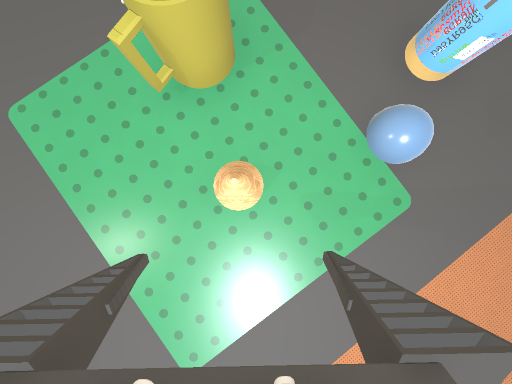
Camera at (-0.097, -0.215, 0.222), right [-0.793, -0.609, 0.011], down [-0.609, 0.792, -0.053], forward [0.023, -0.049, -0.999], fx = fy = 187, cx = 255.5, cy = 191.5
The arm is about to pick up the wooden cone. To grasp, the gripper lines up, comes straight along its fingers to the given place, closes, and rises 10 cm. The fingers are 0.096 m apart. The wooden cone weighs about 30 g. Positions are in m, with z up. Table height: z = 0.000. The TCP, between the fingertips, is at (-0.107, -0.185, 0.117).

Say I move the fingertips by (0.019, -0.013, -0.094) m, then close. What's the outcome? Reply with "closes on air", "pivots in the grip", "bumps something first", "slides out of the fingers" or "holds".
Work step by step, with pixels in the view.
Open fingertips: (192, 210) and (283, 209)
Their height above the table: 0.023 m
Way in: clear.
Between the pads: nothing. They close 0.010 m short of it.
Answer: closes on air

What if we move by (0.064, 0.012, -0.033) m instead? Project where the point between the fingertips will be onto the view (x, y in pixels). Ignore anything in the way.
(161, 203)

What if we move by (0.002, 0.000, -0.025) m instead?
(237, 244)

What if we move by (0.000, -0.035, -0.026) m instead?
(270, 205)
